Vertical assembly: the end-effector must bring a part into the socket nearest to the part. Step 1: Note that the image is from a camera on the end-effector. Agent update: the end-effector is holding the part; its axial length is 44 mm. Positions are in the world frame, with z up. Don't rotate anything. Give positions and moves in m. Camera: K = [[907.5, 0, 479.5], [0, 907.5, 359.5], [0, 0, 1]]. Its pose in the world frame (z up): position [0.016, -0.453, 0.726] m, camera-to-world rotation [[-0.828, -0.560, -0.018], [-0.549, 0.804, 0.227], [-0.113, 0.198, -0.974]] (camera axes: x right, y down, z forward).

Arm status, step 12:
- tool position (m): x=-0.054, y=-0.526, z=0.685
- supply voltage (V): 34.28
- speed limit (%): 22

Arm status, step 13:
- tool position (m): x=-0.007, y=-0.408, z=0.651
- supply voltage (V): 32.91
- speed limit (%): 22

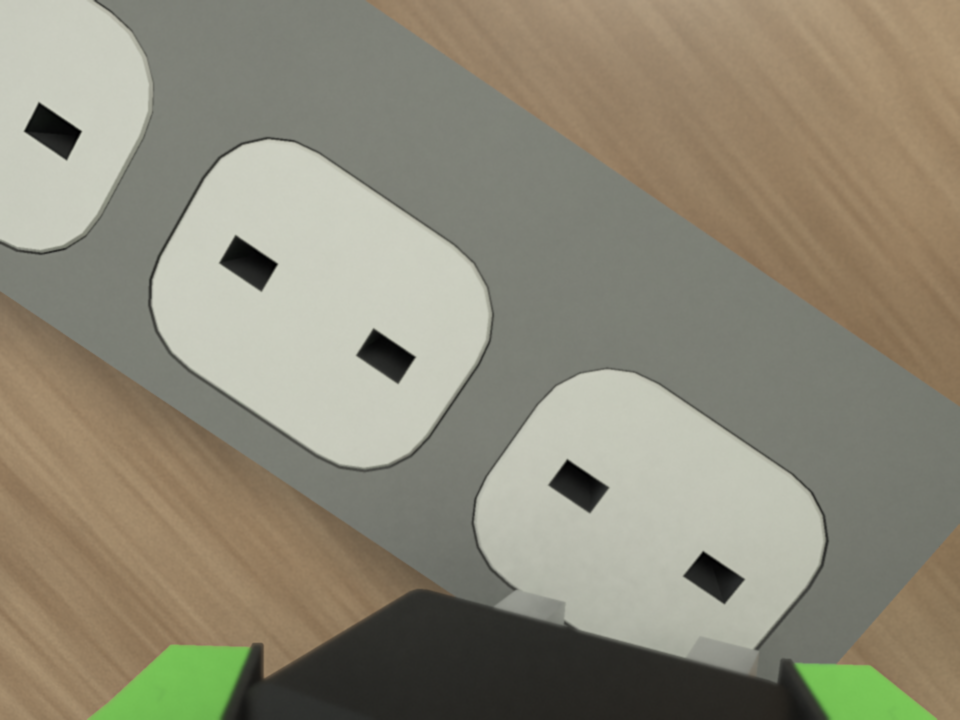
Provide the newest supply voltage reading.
32.91 V

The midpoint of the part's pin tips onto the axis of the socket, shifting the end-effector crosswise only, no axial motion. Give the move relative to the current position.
x=0.000, y=-0.005, z=0.000
